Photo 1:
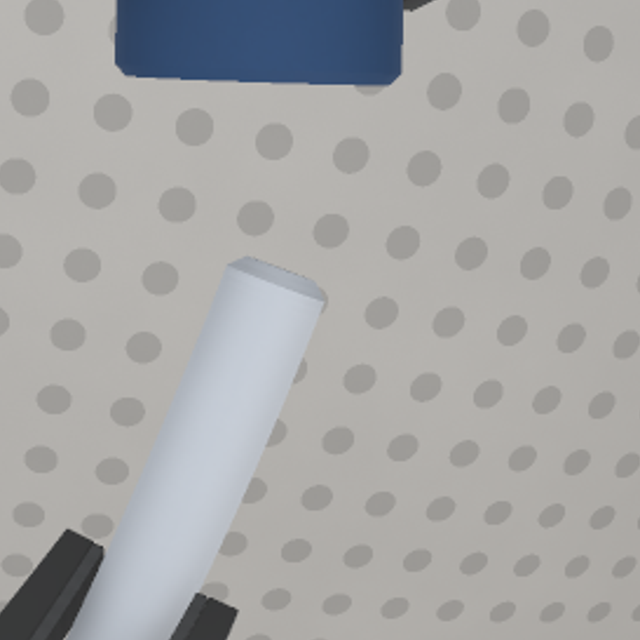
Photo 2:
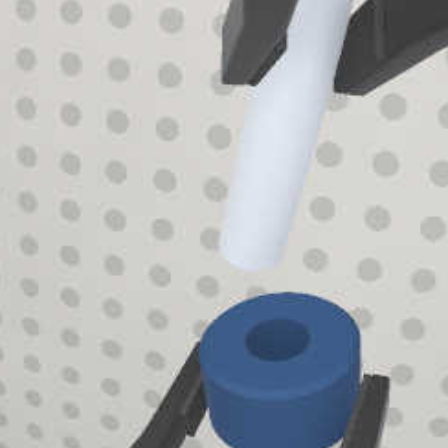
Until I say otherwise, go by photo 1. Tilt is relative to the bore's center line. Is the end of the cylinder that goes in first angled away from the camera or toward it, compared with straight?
away
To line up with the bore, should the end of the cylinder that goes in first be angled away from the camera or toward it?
toward
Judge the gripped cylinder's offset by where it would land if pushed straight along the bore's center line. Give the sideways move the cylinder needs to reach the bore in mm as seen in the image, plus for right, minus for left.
-4 mm
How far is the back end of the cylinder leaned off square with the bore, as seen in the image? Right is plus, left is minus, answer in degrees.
-17°
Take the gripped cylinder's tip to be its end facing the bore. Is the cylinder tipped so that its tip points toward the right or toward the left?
Its tip points toward the right.
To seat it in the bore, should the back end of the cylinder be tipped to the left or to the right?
right
